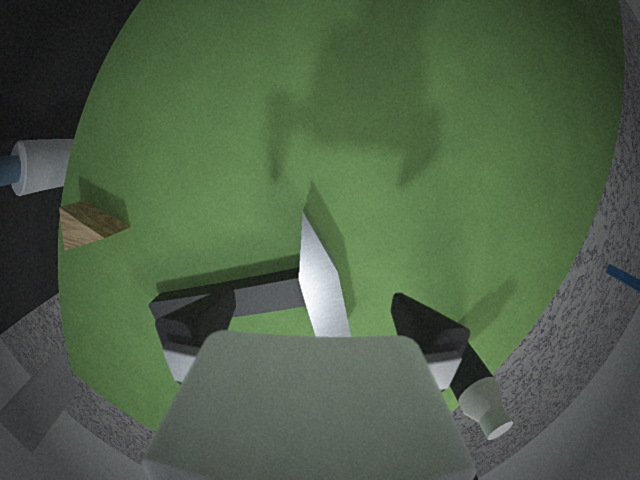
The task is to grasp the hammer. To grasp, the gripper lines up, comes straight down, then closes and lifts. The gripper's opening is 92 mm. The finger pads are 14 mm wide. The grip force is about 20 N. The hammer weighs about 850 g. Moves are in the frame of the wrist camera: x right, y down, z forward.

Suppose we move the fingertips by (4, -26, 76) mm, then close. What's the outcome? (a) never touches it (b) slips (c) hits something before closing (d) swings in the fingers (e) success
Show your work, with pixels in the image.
Open fingertips: (267, 249) and (372, 252)
Their height above the table: 13 mm
Way in: clear.
The fingers overlap it by 18 mm from their tips.
Width at the pads: 28 mm
Once gripped, the pads press on it about 15° from head-on.
Weight: about 850 g
Center of mass: (313, 289), 36 mm horizontally from the middle of where it's gripped
That's more twist than the pads can resist.
Answer: d

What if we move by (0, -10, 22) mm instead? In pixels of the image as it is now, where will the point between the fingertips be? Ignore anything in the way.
(314, 279)

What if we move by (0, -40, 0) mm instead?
(313, 232)

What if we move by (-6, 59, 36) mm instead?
(307, 363)

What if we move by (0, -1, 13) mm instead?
(313, 295)

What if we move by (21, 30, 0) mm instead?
(349, 349)

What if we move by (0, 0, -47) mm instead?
(310, 331)

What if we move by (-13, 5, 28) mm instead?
(295, 298)

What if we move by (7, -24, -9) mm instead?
(327, 262)
